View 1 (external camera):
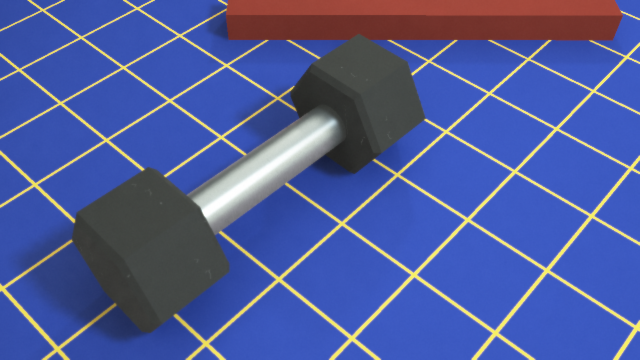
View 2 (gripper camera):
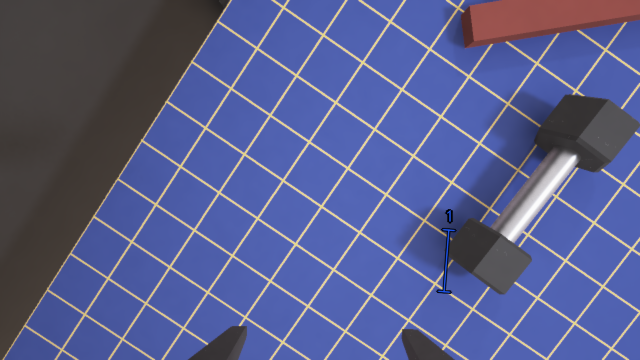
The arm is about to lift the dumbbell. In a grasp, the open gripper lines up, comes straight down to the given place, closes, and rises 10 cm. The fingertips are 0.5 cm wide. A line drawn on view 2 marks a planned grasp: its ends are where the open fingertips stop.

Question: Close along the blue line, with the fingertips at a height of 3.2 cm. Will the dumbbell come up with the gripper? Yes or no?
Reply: No
